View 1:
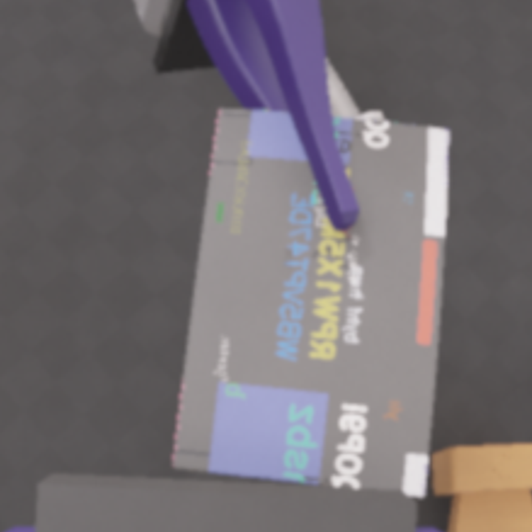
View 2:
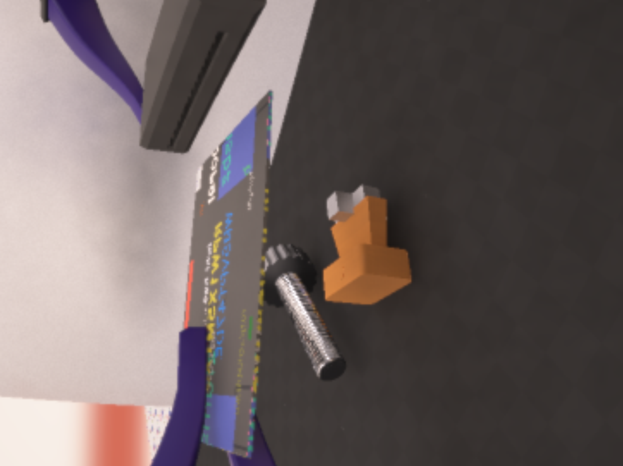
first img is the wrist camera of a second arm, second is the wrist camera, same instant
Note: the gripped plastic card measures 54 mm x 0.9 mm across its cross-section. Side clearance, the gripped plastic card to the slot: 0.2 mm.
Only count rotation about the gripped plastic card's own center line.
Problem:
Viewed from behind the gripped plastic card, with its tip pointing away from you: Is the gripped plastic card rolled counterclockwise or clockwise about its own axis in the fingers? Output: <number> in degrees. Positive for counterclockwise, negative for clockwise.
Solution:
-20.6
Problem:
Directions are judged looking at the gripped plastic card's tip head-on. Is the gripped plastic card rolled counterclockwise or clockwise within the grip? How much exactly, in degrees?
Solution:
Counterclockwise, 20.6°
